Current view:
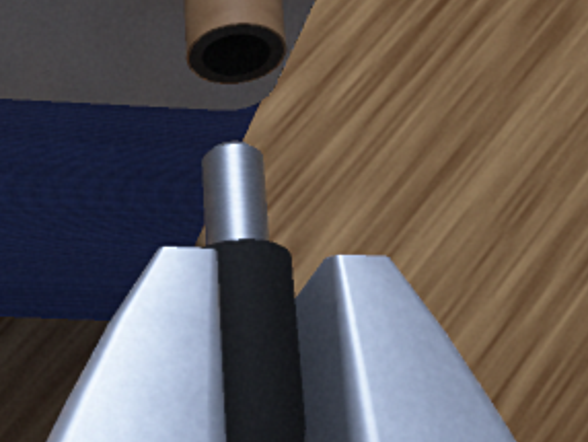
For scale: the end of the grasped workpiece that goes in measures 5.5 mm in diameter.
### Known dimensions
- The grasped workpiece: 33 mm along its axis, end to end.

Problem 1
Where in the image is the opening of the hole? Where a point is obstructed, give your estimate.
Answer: (236, 54)
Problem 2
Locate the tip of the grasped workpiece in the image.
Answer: (231, 152)
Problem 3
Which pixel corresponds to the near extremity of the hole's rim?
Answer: (234, 33)
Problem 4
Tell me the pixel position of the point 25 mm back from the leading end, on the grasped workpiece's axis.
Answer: (248, 416)
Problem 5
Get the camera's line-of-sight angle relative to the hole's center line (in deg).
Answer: 54°
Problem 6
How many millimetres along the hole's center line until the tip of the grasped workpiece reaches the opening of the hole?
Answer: 7.9 mm
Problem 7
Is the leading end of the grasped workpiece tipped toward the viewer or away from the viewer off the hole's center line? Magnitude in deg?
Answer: 0°
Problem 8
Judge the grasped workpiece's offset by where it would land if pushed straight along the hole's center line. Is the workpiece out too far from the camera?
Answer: Yes
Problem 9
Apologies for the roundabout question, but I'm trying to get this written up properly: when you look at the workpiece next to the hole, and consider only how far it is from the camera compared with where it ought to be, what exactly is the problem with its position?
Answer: It's too far from the camera
